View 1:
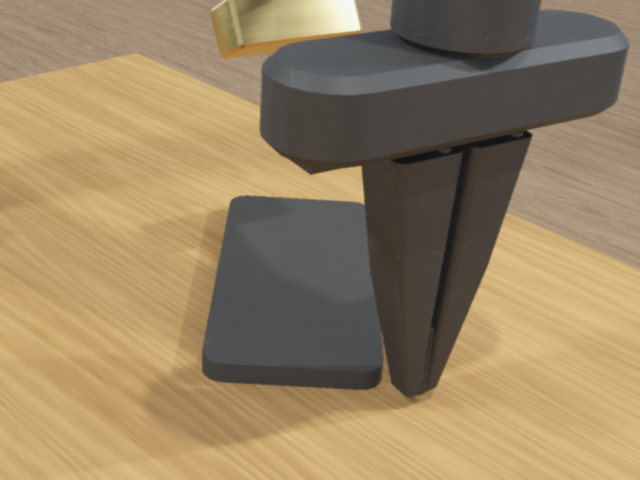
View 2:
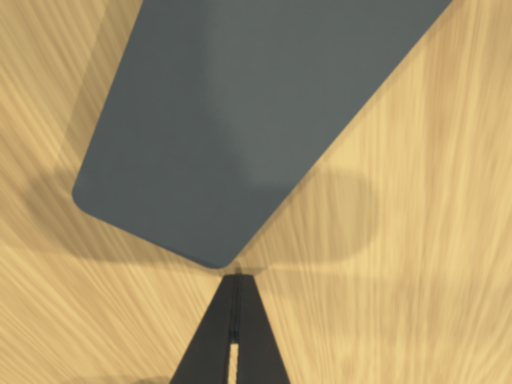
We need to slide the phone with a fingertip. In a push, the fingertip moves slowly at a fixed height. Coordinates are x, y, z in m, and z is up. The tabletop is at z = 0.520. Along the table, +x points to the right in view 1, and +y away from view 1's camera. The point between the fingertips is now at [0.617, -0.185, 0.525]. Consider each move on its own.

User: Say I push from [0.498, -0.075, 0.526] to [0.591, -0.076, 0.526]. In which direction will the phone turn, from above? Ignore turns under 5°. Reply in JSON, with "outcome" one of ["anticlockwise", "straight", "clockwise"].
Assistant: {"outcome": "clockwise"}

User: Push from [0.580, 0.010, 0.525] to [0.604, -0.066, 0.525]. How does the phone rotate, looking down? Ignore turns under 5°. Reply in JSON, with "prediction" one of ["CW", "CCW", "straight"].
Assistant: {"prediction": "CW"}

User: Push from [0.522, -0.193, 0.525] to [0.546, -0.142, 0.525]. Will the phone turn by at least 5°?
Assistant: No.
